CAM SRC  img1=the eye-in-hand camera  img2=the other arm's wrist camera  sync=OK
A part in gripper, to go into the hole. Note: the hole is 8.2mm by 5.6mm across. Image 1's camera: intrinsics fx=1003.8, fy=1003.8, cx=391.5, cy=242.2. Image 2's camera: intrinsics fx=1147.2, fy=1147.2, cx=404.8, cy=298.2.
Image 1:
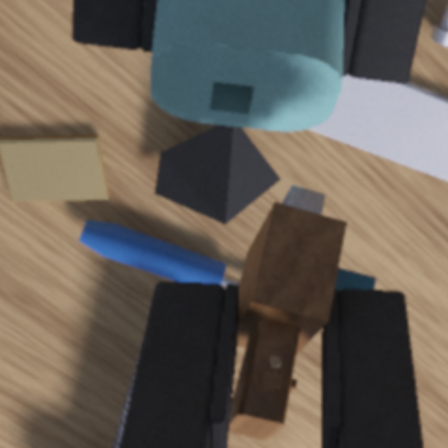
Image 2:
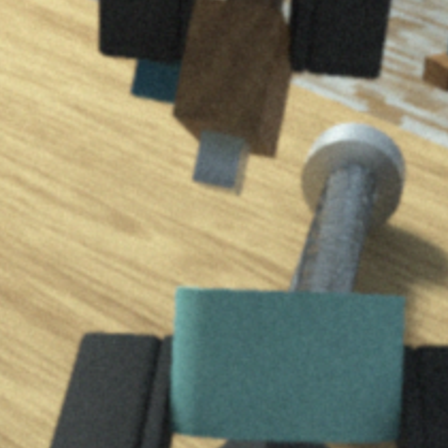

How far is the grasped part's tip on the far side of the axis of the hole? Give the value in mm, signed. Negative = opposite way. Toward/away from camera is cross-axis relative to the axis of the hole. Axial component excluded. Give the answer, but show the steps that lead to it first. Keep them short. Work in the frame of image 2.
Image 2: tip at (217, 189), hole at (305, 293)
Image 1: tip at (302, 199), hole at (231, 98)
Let g be the gap along the axis, d the offset away from image 2's camera, and s the offset to the right in image 2
s ≈ -11.1 mm
In image 2 it looks 12.3 mm out along the axis: 1.0 g - 0.02 d = 12.3
In image 1 it looks 13.2 mm out along the axis: 0.87 g + 0.48 d - 0.01 s = 13.2
Solving: g = 12.4 mm, d = 4.8 mm
Final answer: 4.8
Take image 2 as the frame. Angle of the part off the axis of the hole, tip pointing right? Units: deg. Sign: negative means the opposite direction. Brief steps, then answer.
Tip at (217, 189)
20 mm back along its center line: (249, 28)
If it were straight, that would be at (223, 25)
The difference has a component of 26.0 px right
At about 8.31 px/mm, that's 26.0 / 8.31 = 3.1 mm
Its back end leans asin(3.1 / 20) = 9° that way, so its tip points left
Final answer: -9
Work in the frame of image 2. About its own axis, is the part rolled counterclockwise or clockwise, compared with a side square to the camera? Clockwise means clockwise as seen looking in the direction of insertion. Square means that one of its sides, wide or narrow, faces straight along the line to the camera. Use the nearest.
clockwise
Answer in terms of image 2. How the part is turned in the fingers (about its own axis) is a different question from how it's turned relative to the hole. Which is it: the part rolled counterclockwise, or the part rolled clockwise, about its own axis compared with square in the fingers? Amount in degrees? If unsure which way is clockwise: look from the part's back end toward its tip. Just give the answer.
clockwise, 11 deg
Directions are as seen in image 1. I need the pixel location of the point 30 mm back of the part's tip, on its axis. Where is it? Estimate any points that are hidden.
(258, 402)
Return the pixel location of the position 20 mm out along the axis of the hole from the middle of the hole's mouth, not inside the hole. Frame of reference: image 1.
(222, 230)
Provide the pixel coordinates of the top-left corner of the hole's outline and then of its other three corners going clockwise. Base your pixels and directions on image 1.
(213, 81), (254, 86), (248, 114), (209, 109)
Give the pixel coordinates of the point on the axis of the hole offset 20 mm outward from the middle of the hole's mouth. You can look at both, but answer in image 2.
(312, 125)
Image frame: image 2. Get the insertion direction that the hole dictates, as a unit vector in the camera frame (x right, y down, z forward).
[-0.04, 1.00, -0.02]
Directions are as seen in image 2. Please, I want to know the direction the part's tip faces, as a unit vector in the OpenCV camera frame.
[-0.19, 0.98, -0.03]
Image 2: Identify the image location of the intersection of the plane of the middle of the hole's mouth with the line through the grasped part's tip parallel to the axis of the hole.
(212, 290)
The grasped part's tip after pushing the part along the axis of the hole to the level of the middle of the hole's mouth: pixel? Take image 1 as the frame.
(305, 121)
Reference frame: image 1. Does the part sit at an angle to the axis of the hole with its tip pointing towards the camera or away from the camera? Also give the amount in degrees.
away, 1 deg
